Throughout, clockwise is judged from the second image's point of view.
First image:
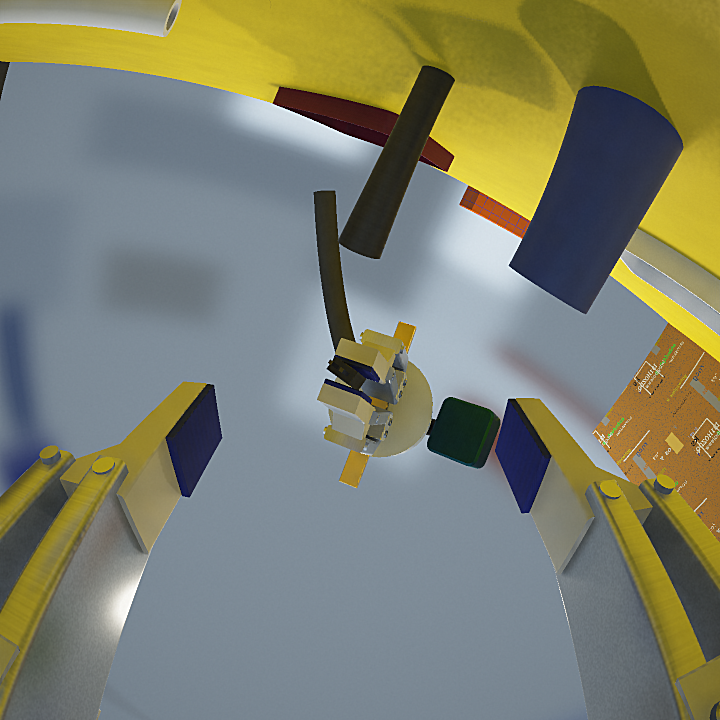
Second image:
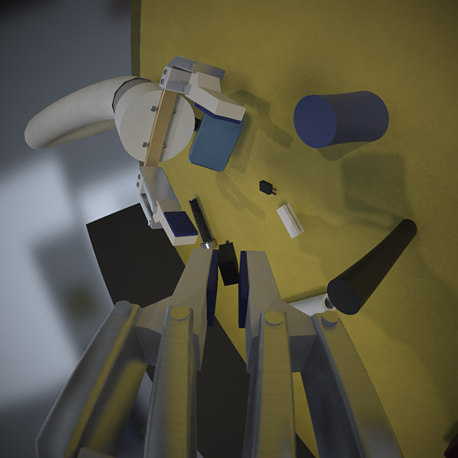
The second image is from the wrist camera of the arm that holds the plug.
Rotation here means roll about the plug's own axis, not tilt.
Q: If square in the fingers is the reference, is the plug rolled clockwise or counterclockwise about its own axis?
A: Counterclockwise
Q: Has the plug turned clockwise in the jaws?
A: No
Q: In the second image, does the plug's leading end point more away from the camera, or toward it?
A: Away
